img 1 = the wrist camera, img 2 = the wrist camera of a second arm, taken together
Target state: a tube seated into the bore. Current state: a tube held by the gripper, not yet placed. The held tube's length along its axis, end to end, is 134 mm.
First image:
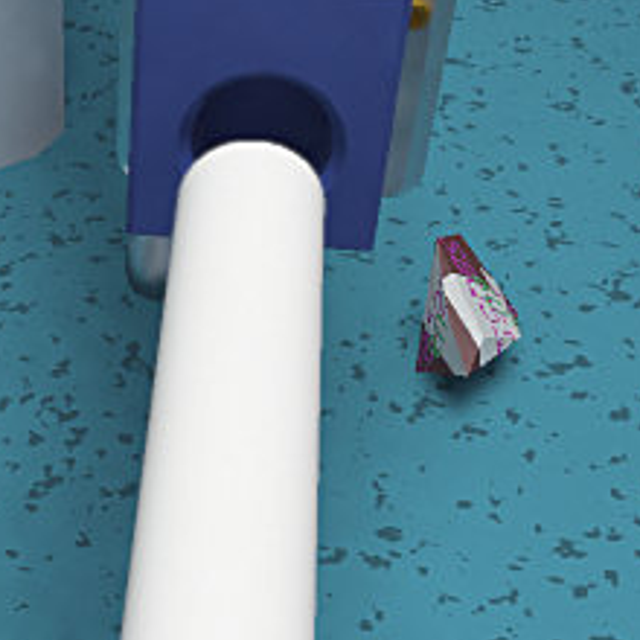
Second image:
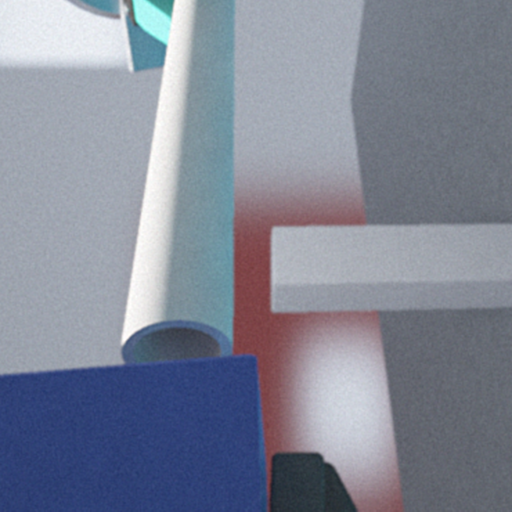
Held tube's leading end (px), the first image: (250, 205)
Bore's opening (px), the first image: (260, 147)
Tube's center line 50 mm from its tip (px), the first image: (229, 480)
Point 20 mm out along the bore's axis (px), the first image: (254, 238)
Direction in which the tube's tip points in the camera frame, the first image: [0.13, -0.68, 0.72]
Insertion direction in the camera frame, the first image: [0.13, -0.68, 0.72]
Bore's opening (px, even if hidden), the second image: (161, 420)
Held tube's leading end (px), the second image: (177, 352)
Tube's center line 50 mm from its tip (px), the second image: (194, 147)
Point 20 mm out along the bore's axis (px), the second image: (171, 305)
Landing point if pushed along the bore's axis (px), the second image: (172, 417)
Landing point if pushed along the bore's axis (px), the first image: (253, 159)
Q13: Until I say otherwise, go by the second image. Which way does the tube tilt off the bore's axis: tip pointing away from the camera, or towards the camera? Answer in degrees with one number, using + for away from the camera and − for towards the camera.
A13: 0
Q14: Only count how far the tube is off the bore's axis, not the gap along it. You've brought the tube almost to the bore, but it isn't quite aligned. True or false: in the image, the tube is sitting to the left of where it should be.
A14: False
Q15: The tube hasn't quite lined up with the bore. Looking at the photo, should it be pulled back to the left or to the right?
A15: It should be pulled back to the left.
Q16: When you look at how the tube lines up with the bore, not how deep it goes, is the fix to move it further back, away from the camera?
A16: Yes
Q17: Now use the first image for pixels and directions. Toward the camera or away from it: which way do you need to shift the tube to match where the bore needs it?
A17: Toward
